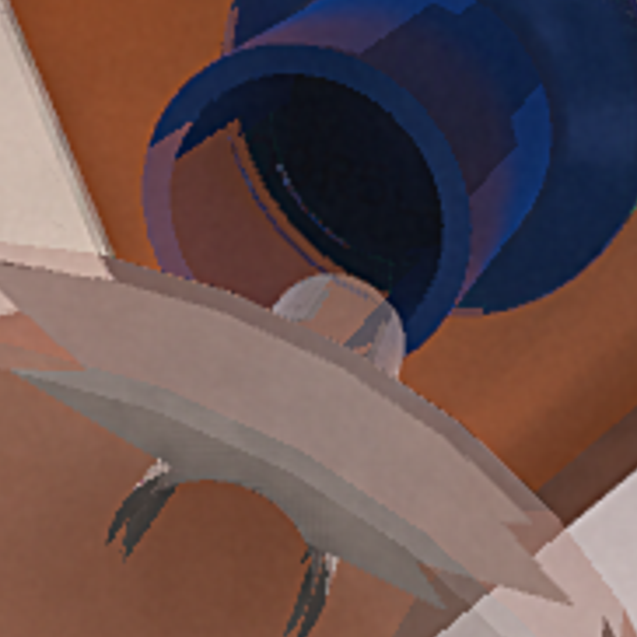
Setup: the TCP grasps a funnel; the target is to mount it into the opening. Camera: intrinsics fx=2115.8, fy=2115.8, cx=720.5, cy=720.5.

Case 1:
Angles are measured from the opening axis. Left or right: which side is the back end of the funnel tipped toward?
Right
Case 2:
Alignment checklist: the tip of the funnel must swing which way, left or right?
right
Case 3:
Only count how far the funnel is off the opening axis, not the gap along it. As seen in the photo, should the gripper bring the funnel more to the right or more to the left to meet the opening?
It should bring it more to the left.
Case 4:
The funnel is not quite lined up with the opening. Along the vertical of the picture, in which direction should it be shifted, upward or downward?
Upward
